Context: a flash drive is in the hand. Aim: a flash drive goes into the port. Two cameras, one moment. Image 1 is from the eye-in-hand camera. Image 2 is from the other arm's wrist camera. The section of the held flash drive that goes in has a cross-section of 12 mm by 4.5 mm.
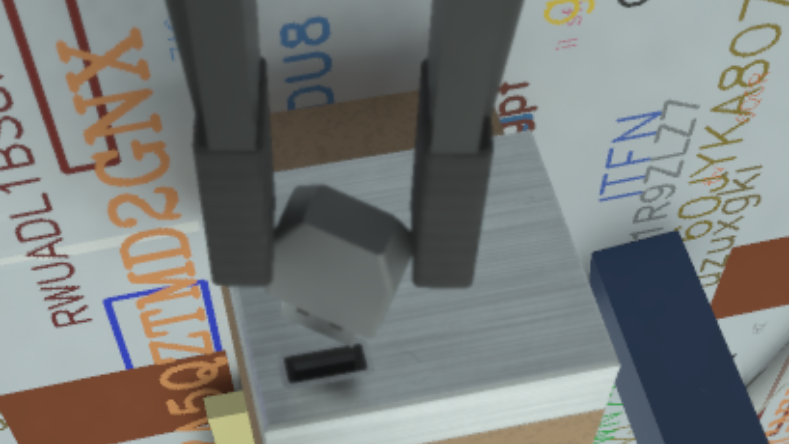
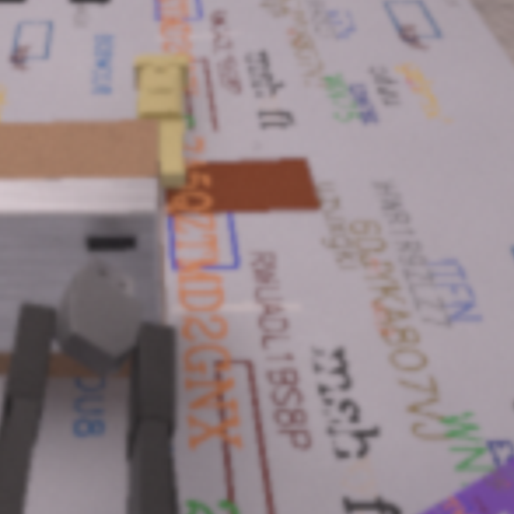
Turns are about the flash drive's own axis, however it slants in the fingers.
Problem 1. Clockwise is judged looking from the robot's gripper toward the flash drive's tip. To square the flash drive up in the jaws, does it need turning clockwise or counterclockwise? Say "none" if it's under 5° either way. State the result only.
Counterclockwise
